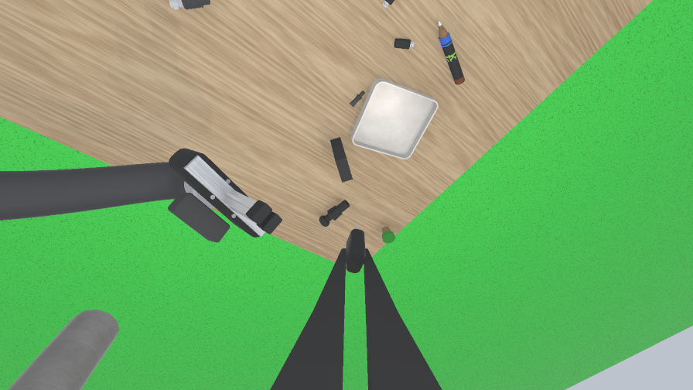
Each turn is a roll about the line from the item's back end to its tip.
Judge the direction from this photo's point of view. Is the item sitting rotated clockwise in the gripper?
yes

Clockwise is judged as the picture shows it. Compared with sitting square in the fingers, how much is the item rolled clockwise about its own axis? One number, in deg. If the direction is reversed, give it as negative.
19

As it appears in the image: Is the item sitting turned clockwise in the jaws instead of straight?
yes

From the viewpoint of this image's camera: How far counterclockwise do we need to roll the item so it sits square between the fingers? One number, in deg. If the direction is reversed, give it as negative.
19
